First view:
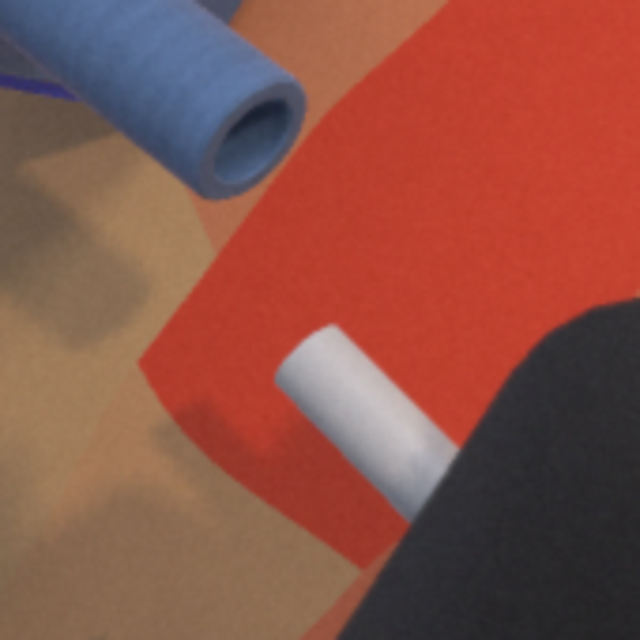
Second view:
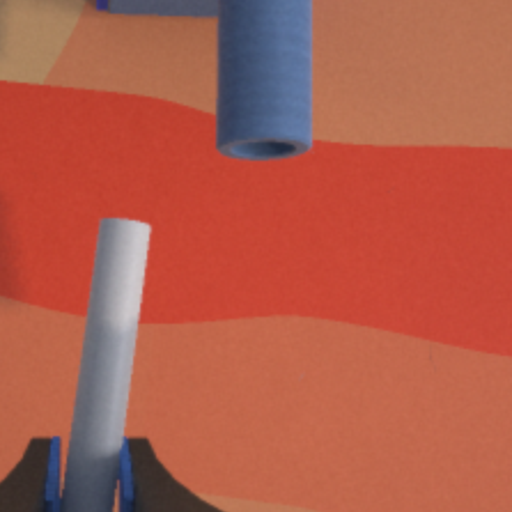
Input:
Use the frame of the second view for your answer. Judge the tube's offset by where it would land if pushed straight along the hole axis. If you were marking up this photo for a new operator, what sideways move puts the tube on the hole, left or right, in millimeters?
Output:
Right, 19.1 mm
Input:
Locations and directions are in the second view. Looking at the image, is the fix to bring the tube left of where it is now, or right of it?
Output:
The fix is to bring it right.
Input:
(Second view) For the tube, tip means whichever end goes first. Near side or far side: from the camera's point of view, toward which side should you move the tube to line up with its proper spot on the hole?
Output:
Near side
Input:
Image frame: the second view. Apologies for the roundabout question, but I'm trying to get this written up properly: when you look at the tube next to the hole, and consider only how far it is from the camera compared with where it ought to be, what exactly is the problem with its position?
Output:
It's too far from the camera
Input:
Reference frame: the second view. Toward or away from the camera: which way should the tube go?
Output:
Toward the camera
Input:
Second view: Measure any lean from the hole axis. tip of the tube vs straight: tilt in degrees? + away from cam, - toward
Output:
+2°
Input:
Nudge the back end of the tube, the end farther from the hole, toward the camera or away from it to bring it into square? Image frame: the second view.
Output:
Away from it
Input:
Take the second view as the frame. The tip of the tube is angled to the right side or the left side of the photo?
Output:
It is angled to the right side.
